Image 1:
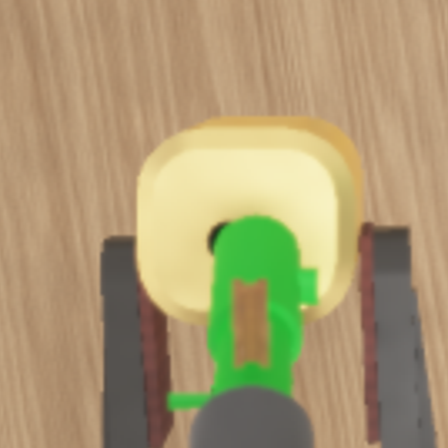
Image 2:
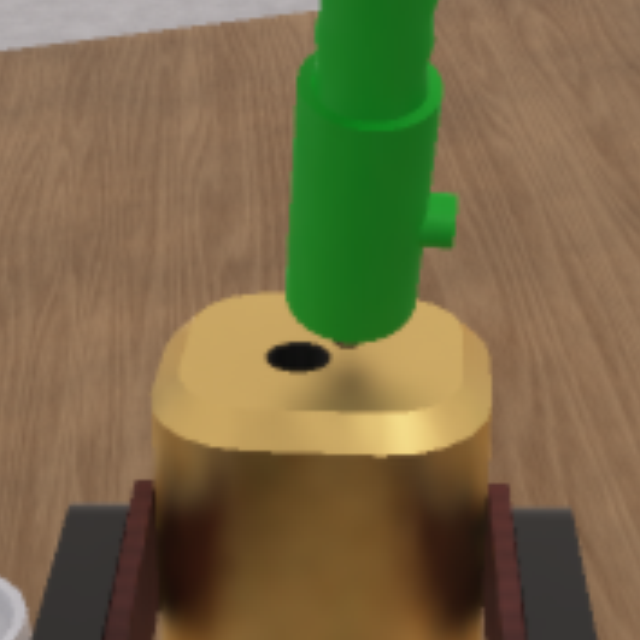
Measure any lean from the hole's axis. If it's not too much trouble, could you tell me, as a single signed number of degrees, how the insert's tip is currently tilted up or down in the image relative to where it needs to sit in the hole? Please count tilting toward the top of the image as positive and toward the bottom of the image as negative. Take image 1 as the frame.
+19.1°
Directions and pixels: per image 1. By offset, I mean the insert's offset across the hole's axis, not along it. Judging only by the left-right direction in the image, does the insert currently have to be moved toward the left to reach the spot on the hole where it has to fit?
Yes
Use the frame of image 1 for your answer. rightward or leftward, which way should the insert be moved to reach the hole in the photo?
leftward
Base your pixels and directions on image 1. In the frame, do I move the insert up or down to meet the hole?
down
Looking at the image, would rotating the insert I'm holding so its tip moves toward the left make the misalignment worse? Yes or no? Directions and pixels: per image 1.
Yes
